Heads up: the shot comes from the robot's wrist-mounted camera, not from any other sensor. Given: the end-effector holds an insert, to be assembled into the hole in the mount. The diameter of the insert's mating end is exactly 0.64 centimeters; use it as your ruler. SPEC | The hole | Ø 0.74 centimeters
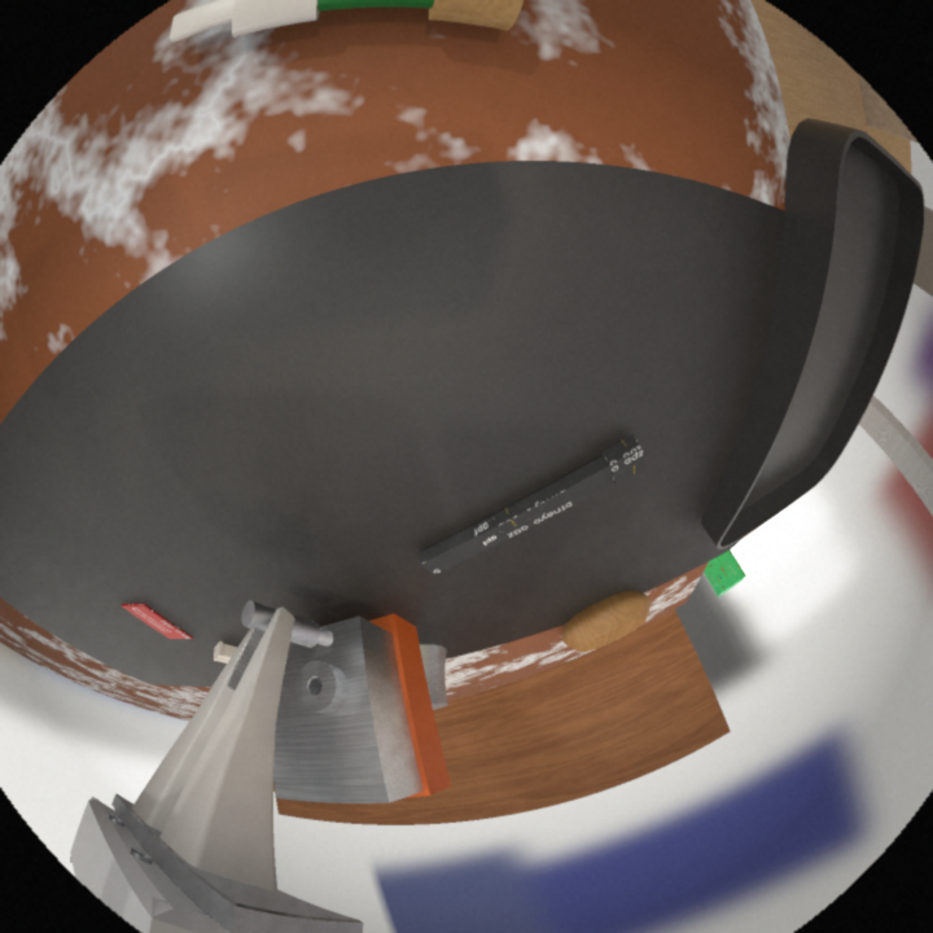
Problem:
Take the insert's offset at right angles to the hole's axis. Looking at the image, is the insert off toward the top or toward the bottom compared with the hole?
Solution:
It's off toward the top of the image.
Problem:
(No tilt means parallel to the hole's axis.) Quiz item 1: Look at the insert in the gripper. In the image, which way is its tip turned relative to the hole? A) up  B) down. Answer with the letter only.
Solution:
A
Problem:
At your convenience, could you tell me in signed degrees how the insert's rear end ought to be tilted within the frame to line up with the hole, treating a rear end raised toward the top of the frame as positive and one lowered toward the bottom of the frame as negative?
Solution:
+6°
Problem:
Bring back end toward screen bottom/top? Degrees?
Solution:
Toward screen top, 6°
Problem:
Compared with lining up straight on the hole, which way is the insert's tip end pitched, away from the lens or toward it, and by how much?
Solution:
Toward the lens, 11°
